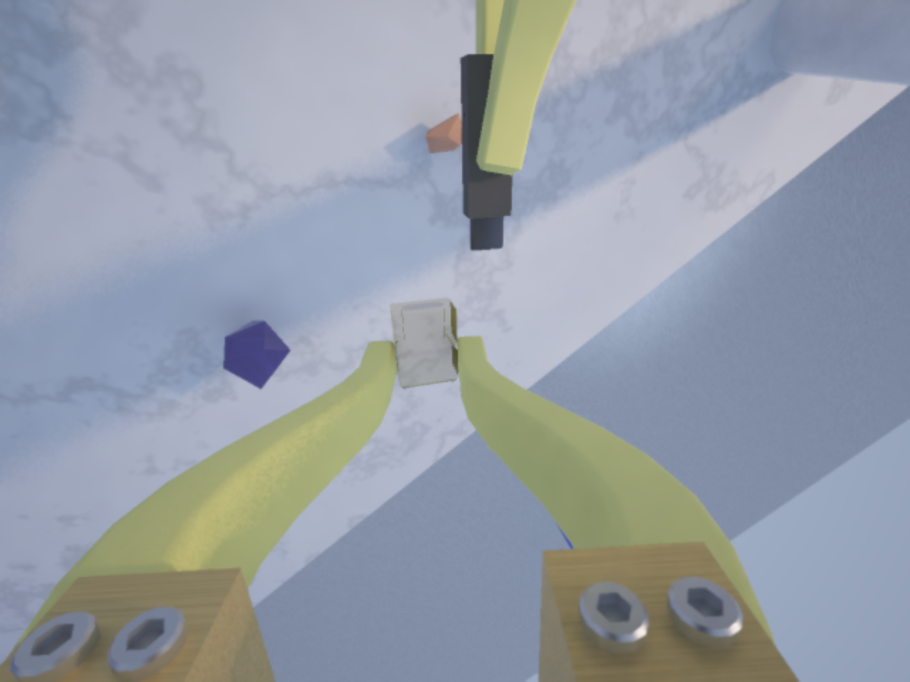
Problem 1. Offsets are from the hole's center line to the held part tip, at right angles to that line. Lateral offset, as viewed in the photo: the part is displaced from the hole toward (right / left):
Right

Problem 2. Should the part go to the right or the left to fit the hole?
It should go to the left.

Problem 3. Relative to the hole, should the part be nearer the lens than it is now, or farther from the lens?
Nearer

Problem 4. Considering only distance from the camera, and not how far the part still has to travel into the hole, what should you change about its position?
Move it closer to the camera

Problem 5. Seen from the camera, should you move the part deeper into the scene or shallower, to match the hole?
Shallower
